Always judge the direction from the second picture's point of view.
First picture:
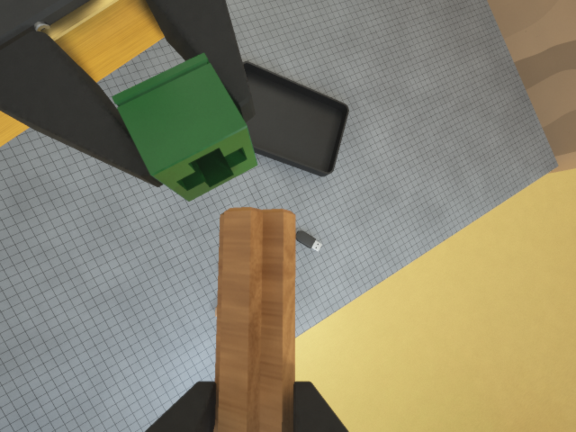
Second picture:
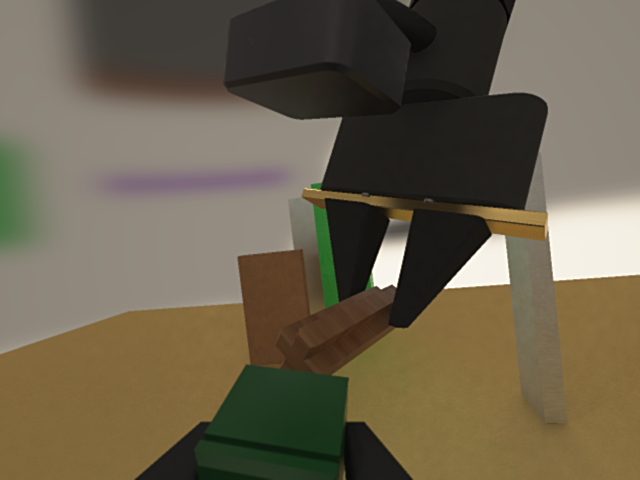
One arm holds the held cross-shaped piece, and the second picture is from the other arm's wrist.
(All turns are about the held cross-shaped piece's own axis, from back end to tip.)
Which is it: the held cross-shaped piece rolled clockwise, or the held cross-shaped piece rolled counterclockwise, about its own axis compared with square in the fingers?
Clockwise

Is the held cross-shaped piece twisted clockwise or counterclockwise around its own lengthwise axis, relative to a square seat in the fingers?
Clockwise
